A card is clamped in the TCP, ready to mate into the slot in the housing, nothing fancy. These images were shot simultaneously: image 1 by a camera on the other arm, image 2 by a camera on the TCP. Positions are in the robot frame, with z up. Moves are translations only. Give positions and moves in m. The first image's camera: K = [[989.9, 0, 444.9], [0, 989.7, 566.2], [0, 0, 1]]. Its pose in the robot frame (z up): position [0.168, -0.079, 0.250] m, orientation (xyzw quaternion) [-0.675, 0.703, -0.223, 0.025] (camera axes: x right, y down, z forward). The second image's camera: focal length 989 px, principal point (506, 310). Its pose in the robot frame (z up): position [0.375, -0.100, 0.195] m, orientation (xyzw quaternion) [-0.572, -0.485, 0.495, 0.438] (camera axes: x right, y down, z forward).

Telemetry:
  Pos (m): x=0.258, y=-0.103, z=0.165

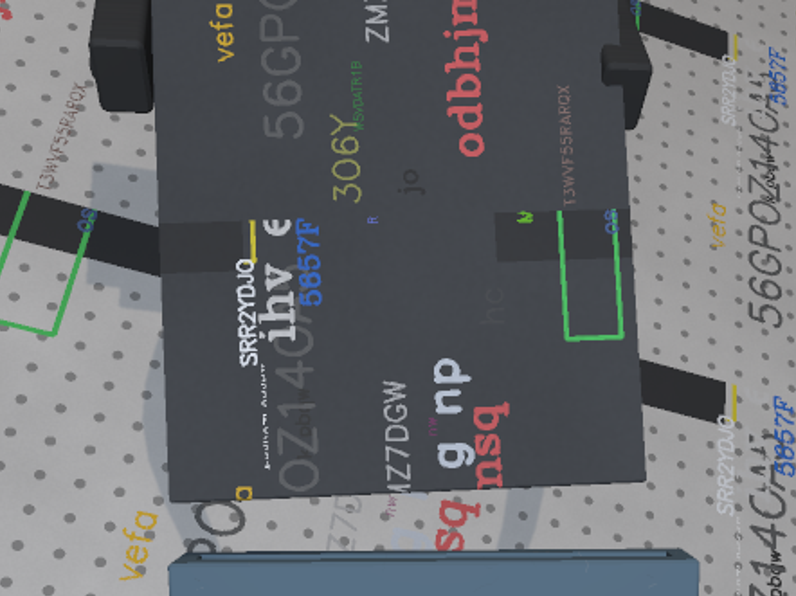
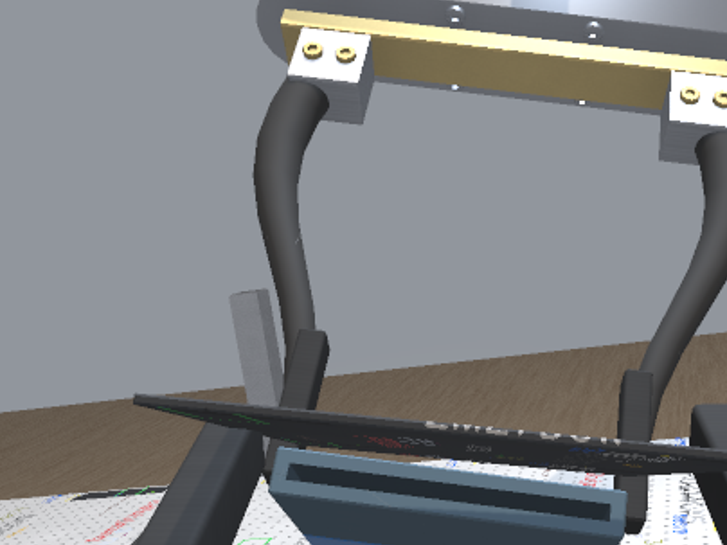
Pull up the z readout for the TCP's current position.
0.165 m
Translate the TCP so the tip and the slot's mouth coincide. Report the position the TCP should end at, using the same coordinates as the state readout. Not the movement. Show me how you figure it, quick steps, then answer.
Now at x=0.258, y=-0.103, z=0.165
Move by x=-0.005, y=-0.004, z=-0.007
x: 0.258 - 0.005 = 0.253
y: -0.103 - 0.004 = -0.107
z: 0.165 - 0.007 = 0.158
Answer: x=0.253, y=-0.107, z=0.158
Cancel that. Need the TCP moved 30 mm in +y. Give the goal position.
x=0.258, y=-0.073, z=0.165
